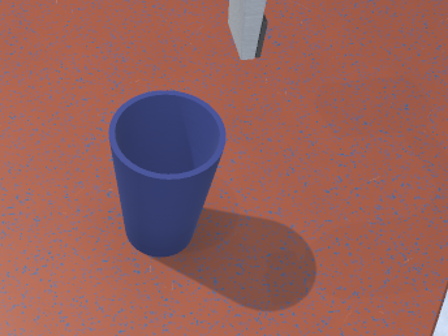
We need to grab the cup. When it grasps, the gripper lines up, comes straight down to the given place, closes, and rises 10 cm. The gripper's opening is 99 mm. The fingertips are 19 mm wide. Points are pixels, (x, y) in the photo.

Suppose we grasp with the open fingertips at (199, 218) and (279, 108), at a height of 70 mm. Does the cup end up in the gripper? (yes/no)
no
